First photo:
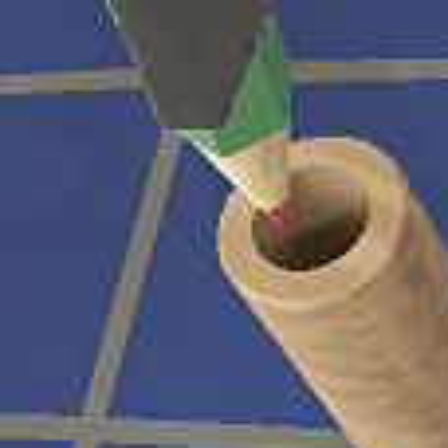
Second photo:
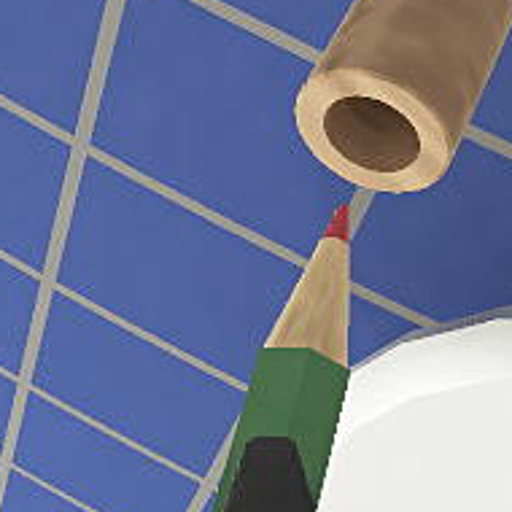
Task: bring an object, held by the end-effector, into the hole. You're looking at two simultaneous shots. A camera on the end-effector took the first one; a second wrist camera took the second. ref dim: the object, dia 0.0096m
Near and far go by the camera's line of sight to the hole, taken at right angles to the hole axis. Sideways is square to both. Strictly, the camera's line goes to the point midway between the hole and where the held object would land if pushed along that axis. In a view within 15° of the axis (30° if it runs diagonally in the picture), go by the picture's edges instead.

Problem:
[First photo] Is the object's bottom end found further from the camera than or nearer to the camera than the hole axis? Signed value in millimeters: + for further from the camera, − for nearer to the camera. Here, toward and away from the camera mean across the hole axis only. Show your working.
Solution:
The first photo: leading end at (281, 220), hole at (310, 217)
The second photo: leading end at (344, 207), hole at (371, 135)
Let g be the gap along the axis, d the offset away from the first photo's camera, and s the offset to the right in the first photo
s ≈ -2.1 mm
In the first photo it looks 1.0 mm out along the axis: 0.62 g + 0.78 d + 0.01 s = 1.0
In the second photo it looks 7.5 mm out along the axis: 0.75 g - 0.5 d - 0.45 s = 7.5
Solving: g = 6.3 mm, d = -3.7 mm
Answer: -3.7
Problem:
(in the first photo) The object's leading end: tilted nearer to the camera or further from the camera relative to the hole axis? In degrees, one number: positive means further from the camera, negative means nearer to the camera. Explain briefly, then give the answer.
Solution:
Leading end at (281, 220)
10 mm back along its center line: (255, 158)
If it were straight, that would be at (232, 150)
The difference has a component of 18.2 px nearer to the camera
At about 10.33 px/mm, that's 18.2 / 10.33 = 1.8 mm
Its rear end leans asin(1.8 / 10) = 10° that way, so its leading end points further from the camera
Answer: 10
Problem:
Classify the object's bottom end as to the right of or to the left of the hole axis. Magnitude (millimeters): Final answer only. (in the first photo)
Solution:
2.1 mm left
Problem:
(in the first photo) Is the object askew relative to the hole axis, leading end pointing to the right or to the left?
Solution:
left
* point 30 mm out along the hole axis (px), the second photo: (245, 364)
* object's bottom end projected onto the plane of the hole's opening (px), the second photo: (367, 164)
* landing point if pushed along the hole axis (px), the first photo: (310, 262)
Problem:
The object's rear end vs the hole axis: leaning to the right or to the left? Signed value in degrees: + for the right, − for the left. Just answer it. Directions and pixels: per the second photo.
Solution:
11
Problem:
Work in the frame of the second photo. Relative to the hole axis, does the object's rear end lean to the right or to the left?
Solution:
right
